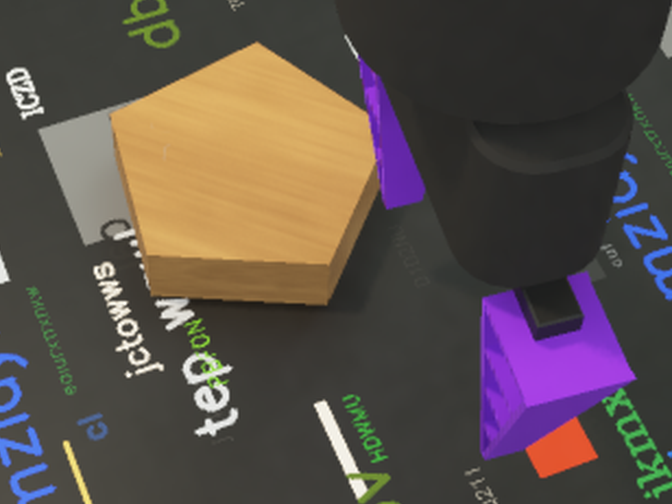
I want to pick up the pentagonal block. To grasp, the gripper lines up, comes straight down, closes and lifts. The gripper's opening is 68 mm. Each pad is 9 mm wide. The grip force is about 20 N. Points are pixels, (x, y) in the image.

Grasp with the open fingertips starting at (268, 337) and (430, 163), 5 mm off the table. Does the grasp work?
No
